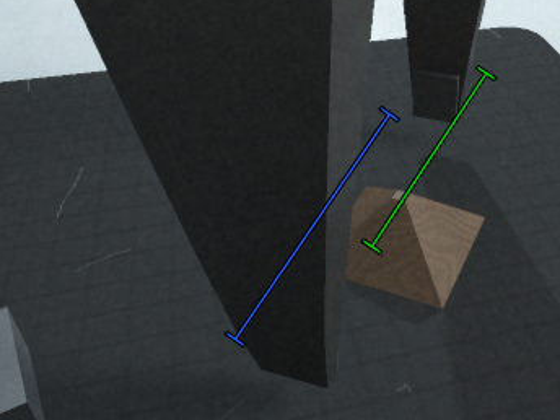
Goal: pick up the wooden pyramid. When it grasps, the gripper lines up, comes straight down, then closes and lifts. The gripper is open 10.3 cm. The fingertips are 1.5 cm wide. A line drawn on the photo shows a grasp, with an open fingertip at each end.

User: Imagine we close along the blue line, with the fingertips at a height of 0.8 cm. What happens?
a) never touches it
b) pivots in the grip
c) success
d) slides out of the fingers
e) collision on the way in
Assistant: a
